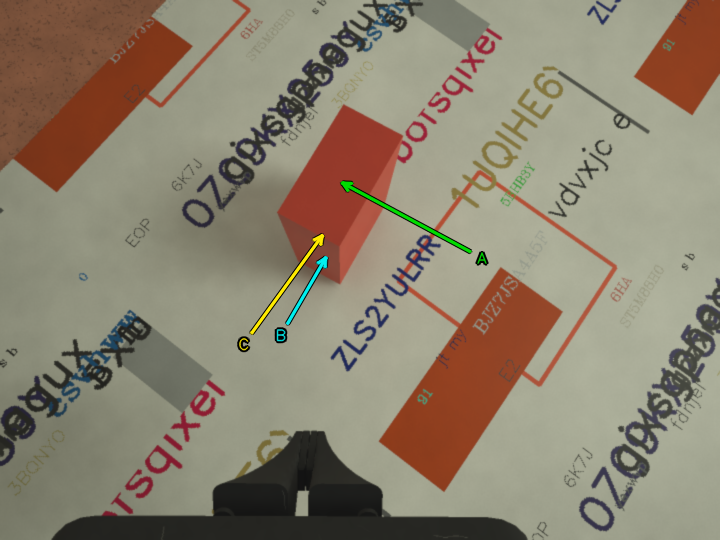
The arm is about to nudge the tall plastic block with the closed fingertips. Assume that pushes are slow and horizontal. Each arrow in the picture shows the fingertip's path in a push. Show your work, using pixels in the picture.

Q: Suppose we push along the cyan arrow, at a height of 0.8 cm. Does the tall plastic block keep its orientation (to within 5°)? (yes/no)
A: Center of mass: (341, 209)
Path: (287, 323) to (325, 257)
The line of the push goes through the center of mass.
That leaves almost no lever to turn it.
Answer: yes
